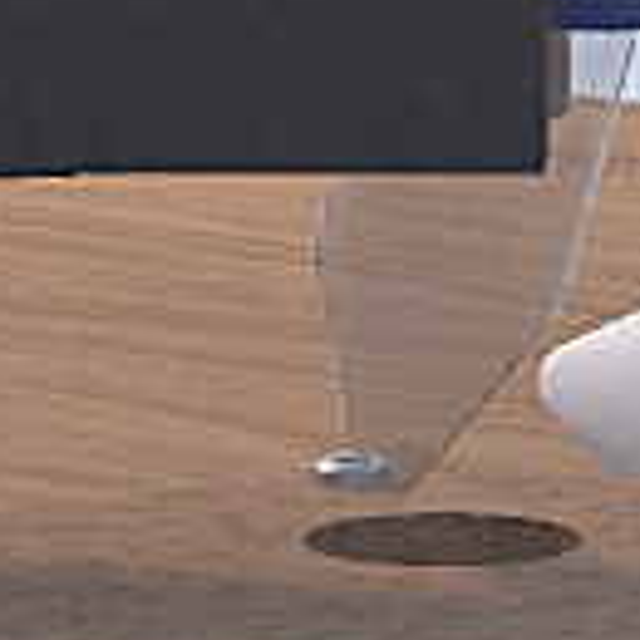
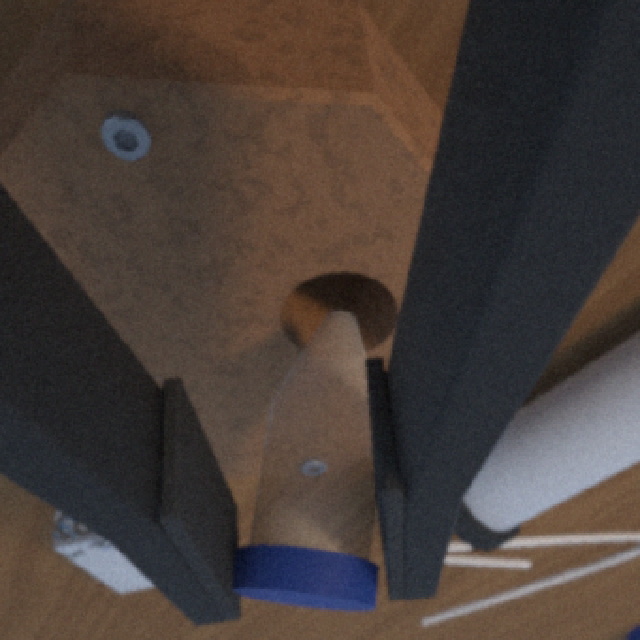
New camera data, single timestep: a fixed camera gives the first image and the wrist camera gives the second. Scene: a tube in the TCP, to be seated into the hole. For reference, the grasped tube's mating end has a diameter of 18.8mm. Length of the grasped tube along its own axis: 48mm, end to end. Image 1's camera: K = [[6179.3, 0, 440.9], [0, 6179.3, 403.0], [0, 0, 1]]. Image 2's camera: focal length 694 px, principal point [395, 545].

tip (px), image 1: [382, 480]
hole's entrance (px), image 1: [444, 539]
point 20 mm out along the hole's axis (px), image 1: [444, 271]
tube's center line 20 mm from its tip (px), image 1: [448, 237]
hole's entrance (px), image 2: [340, 318]
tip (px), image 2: [341, 317]
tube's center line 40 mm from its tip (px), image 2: [310, 550]
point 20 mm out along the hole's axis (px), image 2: [350, 409]
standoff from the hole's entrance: 4.4 mm
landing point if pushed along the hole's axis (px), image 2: [338, 298]
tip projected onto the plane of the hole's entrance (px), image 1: [382, 537]

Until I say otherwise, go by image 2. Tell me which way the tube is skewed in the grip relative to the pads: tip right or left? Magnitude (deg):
right, 13°

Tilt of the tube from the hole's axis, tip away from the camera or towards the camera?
towards

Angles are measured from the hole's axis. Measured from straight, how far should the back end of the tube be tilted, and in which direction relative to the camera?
15°, toward the camera

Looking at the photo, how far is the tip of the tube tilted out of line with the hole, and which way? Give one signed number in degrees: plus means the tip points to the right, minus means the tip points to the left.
13°

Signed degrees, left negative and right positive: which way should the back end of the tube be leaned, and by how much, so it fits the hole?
+13°

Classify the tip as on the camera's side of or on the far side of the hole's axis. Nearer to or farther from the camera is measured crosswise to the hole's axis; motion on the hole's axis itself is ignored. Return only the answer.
camera's side

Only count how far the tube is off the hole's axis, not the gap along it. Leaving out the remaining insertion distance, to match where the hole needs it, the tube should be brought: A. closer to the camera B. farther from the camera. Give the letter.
B

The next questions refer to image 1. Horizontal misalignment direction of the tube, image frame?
left

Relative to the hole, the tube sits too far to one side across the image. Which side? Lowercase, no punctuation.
left
